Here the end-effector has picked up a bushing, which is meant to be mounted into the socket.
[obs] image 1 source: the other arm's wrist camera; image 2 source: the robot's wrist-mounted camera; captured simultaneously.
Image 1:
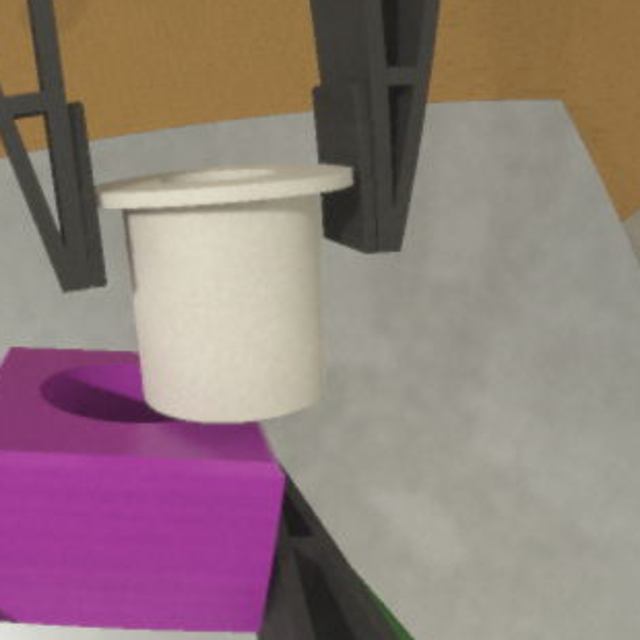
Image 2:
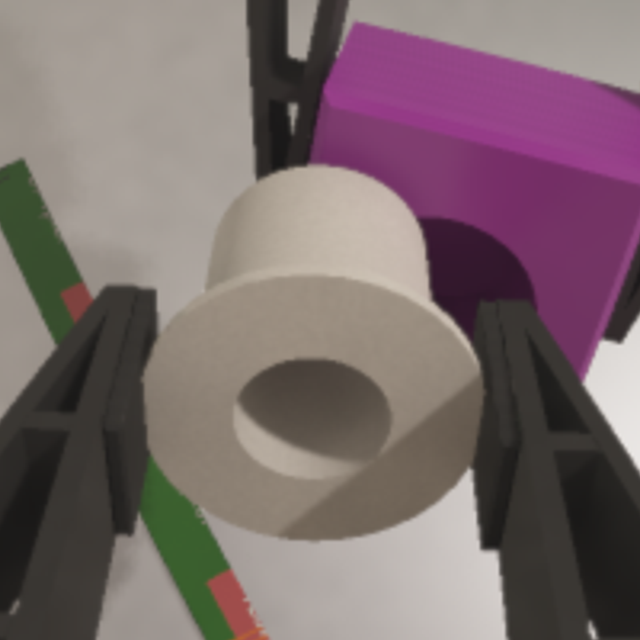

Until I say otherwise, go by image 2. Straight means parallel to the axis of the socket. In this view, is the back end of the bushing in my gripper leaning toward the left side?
No

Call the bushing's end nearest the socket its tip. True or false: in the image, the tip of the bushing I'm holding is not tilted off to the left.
False

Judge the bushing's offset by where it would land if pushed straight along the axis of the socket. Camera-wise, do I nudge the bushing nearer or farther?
farther

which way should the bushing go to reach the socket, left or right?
right
